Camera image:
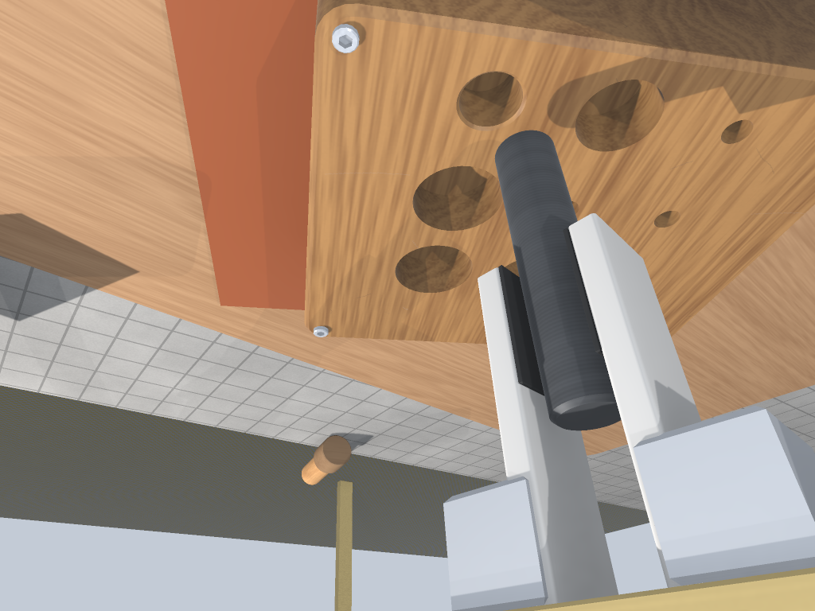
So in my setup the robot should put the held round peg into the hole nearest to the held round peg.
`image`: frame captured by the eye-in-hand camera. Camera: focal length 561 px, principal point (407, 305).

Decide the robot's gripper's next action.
Shift the held round peg 4.1 mm left and 6.7 mm closer to the camera. Then push it straight in.
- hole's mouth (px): (491, 102)
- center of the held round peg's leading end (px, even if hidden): (523, 151)
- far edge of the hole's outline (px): (497, 126)
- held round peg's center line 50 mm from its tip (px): (581, 373)
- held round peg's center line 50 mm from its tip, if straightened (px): (577, 374)
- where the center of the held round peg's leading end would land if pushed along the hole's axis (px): (516, 122)
